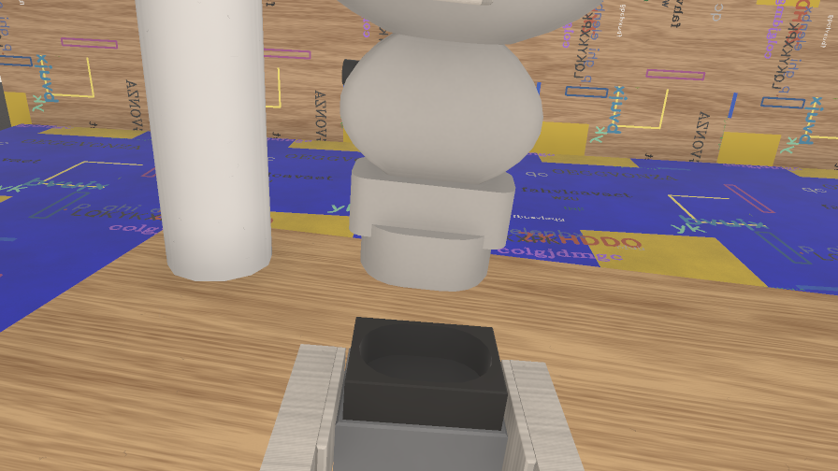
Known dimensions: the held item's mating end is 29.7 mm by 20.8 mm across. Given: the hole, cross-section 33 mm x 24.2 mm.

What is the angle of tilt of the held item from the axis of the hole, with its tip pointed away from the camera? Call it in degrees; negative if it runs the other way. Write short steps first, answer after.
Tip at (423, 267)
50 mm back along its center line: (448, 45)
If it were straight, that would be at (448, 43)
The difference has a component of 1.2 px towards the camera
At about 0.46 px/mm, that's 1.2 / 0.46 = 2.6 mm
Its tail end leans asin(2.6 / 50) = 3° that way, so its tip points away from the camera
=> 3

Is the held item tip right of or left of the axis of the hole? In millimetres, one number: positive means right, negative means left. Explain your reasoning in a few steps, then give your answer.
Tip at (423, 267), hole at (425, 351)
Gap along the axis ≈ 23.1 mm
Pushed straight in, it lands at (414, 350)
Its miss has a component of 11.4 px left
Scale that way ≈ 4.03 px/mm
Offset = 11.4 / 4.03 = 2.8 mm
=> -2.8

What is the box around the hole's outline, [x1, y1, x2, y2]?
[359, 324, 491, 382]

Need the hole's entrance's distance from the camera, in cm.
15.0 cm

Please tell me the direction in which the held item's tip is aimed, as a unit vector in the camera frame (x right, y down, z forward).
[-0.09, 0.89, 0.44]

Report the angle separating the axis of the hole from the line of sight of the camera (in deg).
56°

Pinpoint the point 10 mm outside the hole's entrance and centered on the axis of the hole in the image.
(429, 316)
